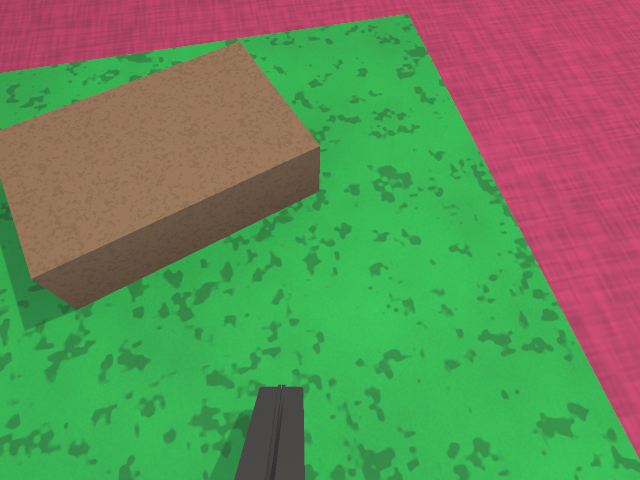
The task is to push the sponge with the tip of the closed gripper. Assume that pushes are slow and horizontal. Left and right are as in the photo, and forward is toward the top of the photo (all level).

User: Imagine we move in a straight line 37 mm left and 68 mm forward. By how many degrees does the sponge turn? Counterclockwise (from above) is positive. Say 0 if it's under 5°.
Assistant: 0

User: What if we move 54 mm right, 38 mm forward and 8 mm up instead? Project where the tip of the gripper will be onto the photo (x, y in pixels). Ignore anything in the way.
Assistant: [460, 263]

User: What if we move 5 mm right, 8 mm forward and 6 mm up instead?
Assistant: [299, 361]
